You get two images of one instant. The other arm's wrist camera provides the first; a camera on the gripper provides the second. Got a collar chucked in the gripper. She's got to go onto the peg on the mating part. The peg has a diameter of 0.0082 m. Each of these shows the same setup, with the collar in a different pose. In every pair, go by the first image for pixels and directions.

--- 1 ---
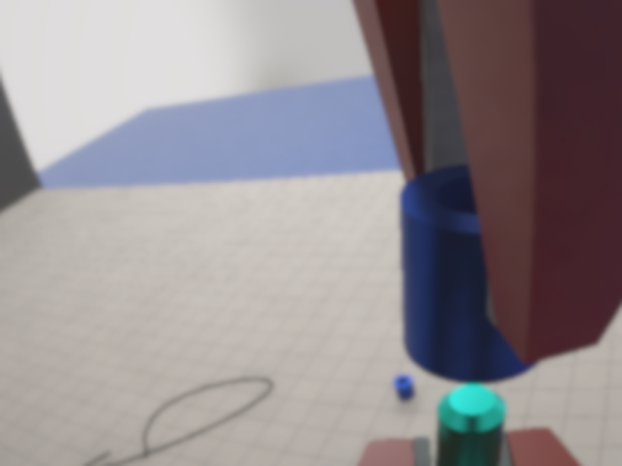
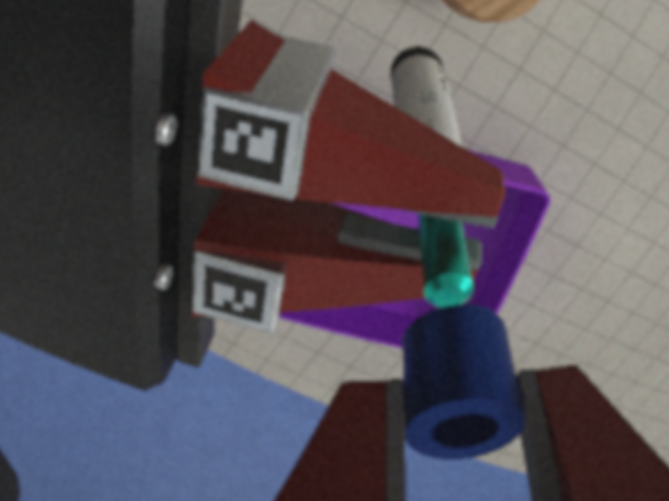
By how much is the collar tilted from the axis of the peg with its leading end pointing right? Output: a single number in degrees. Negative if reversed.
0
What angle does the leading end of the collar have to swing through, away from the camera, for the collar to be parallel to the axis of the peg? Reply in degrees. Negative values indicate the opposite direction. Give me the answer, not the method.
0

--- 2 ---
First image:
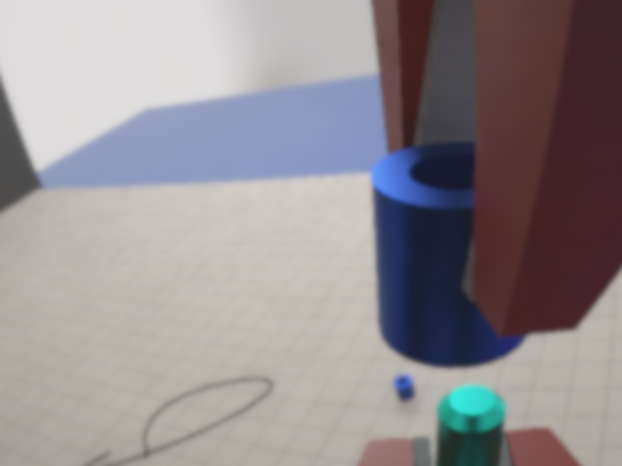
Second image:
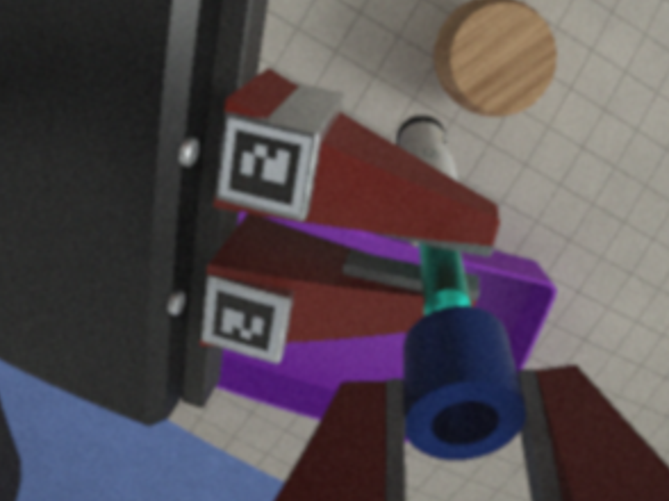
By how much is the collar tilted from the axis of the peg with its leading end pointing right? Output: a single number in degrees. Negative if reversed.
0
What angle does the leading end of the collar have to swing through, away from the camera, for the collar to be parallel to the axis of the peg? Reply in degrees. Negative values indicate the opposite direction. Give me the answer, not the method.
0
